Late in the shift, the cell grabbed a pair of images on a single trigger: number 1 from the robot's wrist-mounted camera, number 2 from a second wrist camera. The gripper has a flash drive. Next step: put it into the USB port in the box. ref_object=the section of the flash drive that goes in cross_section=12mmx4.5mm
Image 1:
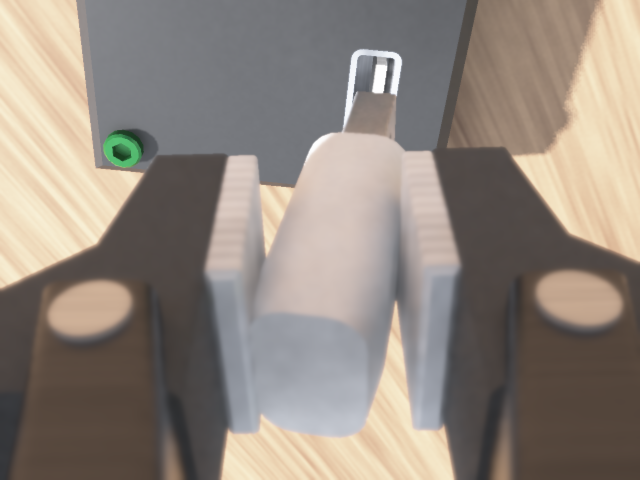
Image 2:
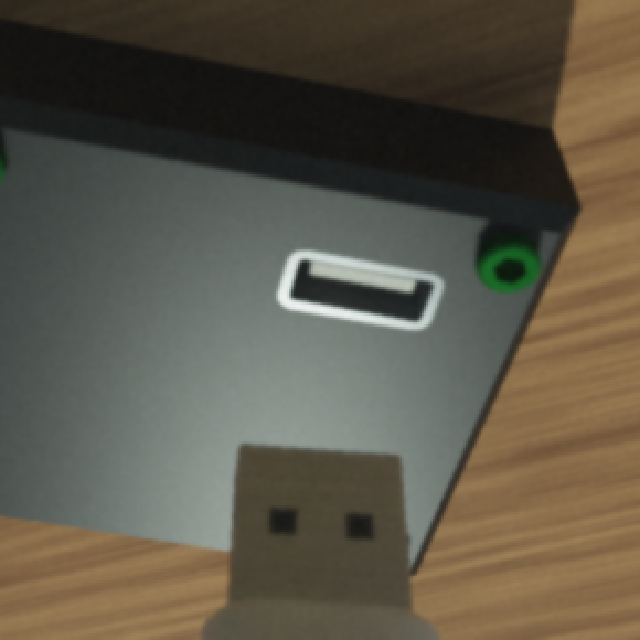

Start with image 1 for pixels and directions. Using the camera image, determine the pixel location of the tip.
[375, 139]
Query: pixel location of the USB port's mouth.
[371, 99]
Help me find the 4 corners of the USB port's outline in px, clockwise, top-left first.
[357, 54], [396, 58], [383, 141], [347, 137]
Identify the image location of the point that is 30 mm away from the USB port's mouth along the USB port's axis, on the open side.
[372, 221]
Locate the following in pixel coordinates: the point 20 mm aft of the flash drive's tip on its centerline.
[346, 243]
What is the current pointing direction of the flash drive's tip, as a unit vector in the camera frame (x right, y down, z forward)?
[0.20, -0.60, 0.78]
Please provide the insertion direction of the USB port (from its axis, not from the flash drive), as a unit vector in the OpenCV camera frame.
[0.05, -0.59, 0.80]
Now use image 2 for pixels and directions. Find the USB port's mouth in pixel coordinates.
[360, 290]
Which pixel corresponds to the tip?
[317, 463]
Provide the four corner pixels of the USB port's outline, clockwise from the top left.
[298, 256], [436, 281], [420, 323], [286, 299]
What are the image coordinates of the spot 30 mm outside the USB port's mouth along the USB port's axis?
[381, 611]
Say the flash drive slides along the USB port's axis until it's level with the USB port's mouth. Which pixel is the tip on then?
[315, 283]
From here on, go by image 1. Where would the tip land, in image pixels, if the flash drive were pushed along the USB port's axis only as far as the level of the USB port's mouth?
[374, 71]
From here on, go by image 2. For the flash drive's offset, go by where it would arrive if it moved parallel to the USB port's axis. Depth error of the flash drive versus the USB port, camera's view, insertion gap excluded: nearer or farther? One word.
nearer
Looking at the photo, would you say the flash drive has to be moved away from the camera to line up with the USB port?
Yes
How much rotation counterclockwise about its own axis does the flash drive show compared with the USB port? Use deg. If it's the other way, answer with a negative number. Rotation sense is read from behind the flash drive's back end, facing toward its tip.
6.5
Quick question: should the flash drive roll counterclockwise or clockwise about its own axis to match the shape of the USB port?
clockwise
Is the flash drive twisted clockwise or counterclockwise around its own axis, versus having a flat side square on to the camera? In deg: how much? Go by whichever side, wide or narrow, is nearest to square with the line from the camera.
7.2° clockwise
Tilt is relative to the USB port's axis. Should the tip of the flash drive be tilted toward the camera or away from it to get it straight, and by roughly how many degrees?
Away from the camera, 8.4°
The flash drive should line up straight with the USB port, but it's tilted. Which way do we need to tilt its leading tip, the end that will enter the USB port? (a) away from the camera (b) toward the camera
a
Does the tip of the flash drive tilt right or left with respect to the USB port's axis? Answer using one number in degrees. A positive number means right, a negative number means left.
0.5
